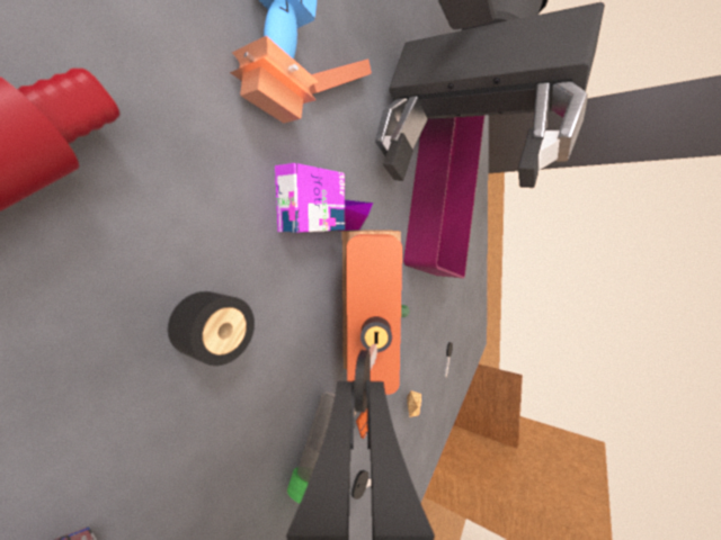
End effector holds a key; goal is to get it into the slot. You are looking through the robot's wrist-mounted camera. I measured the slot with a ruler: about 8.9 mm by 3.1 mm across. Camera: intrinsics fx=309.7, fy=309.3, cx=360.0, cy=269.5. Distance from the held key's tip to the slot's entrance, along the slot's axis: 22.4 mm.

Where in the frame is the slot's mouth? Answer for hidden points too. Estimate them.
[376, 337]
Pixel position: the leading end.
[374, 350]
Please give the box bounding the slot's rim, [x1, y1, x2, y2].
[373, 331, 378, 344]
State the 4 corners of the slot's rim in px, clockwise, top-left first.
[374, 331], [378, 331], [378, 344], [373, 344]
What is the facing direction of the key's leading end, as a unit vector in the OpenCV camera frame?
[0.16, -0.03, 0.99]
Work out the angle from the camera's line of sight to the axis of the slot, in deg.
21
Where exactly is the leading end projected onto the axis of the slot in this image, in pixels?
[376, 352]
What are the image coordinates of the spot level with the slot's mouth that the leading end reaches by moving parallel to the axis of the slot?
[374, 335]
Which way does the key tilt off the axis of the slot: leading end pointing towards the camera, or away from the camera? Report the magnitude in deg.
7 degrees away
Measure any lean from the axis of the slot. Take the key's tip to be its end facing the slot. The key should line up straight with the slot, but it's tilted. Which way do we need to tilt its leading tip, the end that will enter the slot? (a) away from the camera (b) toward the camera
b
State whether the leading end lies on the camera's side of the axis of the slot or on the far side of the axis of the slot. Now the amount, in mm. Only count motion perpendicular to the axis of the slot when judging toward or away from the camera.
1.3 mm to the camera's side
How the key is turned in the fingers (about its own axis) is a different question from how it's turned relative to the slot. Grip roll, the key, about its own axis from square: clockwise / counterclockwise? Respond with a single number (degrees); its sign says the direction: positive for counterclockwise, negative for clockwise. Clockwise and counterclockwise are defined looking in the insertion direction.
-1
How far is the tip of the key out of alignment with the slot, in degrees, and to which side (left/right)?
6 degrees, right
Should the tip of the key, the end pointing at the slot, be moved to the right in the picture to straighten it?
No
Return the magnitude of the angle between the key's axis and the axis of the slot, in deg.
10
